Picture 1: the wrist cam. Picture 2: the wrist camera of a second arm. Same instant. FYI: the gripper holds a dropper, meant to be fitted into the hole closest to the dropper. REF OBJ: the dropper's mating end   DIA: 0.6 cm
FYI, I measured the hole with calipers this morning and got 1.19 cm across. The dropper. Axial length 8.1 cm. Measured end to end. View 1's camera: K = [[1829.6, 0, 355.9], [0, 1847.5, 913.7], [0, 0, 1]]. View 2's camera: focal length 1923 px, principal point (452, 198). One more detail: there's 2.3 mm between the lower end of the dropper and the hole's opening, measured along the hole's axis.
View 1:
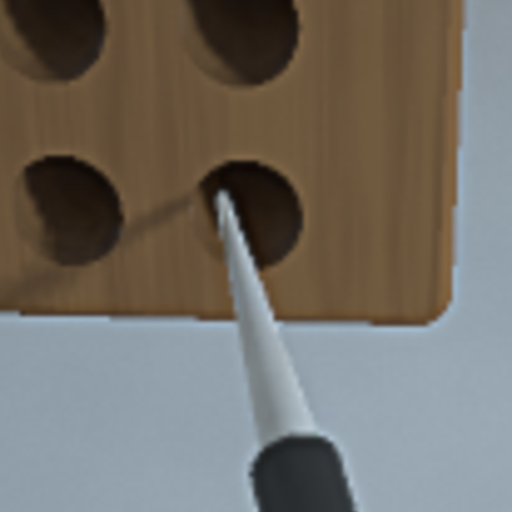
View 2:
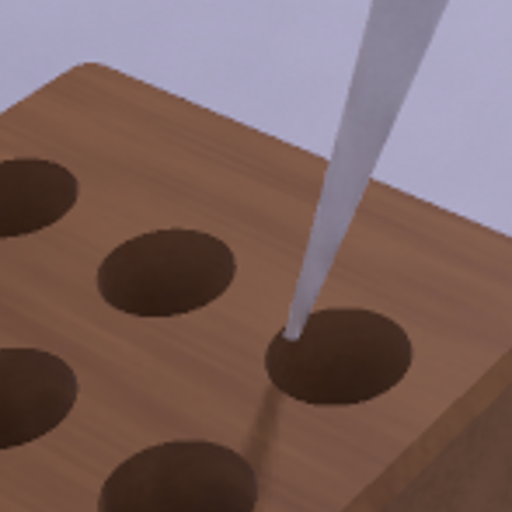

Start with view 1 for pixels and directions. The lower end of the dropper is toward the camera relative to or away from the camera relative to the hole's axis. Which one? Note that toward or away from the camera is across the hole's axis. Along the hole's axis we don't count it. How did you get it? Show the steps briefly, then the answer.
View 1: tip at (221, 199), hole at (246, 216)
View 2: tip at (291, 335), hole at (338, 355)
Let g be the gap along the axis, d the offset away from view 1's camera, and s the offset to the right in view 1
s ≈ -2.9 mm
In view 1 it looks -1.0 mm out along the axis: 0.42 g + 0.91 d + 0.01 s = -1.0
In view 2 it looks 1.9 mm out along the axis: 0.75 g - 0.56 d + 0.36 s = 1.9
Solving: g = 2.3 mm, d = -2.1 mm
So: Toward

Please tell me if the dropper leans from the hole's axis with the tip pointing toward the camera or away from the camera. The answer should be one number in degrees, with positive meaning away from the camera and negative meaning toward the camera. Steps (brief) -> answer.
Tip at (221, 199)
30 mm back along its center line: (278, 405)
If it were straight, that would be at (187, 343)
The difference has a component of 45.9 px away from the camera
At about 9.84 px/mm, that's 45.9 / 9.84 = 4.7 mm
Its back end leans asin(4.7 / 30) = 9° that way, so its tip points toward the camera
So: -9
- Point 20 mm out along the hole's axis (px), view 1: (226, 308)
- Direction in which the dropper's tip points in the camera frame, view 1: [-0.21, -0.84, 0.51]
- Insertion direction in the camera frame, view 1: [0.05, -0.71, 0.71]
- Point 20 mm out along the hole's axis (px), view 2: (320, 153)
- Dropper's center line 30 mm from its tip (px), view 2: (404, 14)
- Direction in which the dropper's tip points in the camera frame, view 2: [-0.31, 0.80, 0.51]
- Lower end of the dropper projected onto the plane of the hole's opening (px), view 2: (294, 357)
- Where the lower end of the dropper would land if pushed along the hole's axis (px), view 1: (224, 189)
